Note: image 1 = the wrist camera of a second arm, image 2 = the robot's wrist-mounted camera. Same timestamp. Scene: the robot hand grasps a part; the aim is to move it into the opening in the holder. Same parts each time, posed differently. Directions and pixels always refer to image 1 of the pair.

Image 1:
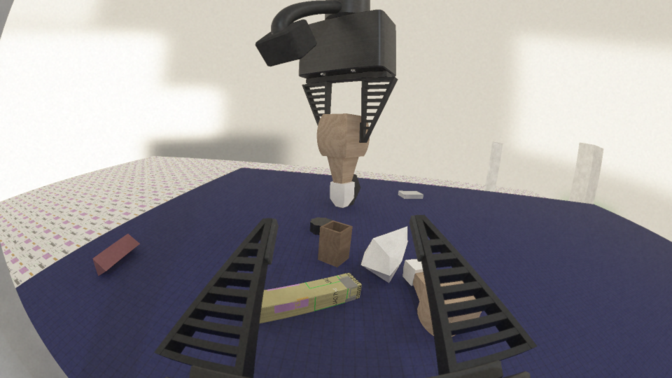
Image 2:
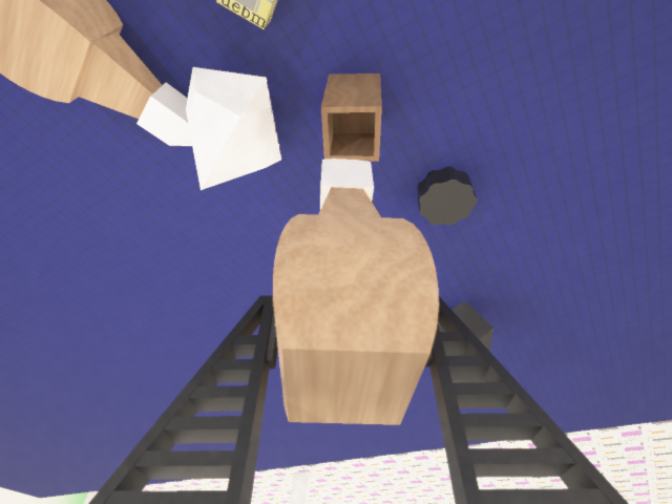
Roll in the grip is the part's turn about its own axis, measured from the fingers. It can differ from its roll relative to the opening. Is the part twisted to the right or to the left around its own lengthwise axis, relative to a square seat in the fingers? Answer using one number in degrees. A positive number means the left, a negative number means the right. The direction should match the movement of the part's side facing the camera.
5

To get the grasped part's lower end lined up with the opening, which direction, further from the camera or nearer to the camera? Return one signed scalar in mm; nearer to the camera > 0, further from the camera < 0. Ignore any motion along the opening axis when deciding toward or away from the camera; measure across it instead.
2

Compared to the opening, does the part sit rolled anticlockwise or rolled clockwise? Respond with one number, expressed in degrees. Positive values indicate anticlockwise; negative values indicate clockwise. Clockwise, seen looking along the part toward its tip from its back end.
-5

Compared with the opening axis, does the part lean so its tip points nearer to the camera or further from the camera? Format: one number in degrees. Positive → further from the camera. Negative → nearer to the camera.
-2
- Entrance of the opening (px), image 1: (336, 226)

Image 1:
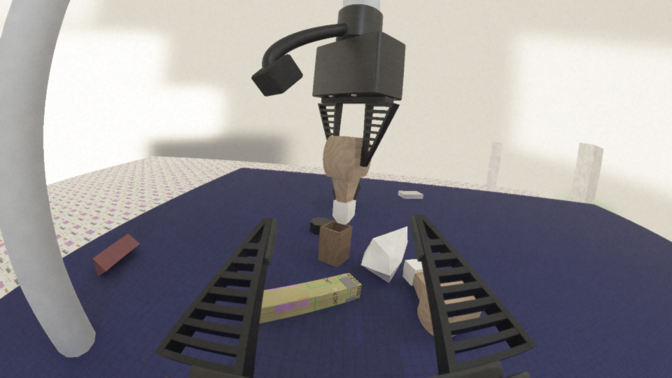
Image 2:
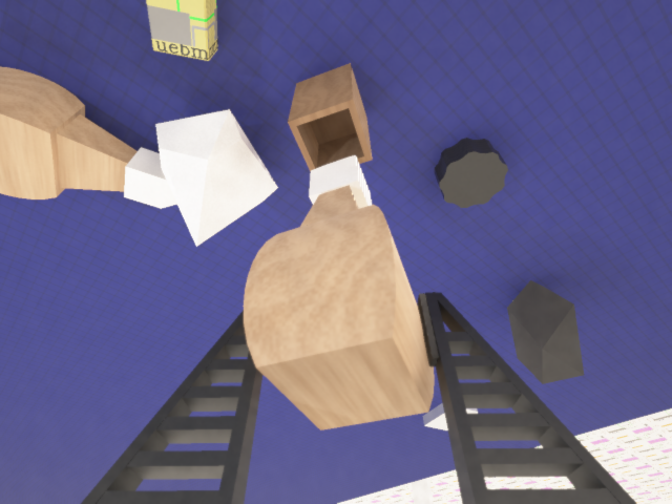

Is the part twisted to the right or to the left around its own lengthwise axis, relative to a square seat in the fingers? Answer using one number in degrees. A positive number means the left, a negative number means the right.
-19

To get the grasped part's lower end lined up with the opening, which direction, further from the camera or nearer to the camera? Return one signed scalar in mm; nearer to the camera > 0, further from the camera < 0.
11

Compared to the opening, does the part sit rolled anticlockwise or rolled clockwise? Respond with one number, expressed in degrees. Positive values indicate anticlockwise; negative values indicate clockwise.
1

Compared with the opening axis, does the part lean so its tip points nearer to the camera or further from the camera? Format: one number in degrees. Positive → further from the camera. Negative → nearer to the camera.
0
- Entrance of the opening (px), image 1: (336, 226)
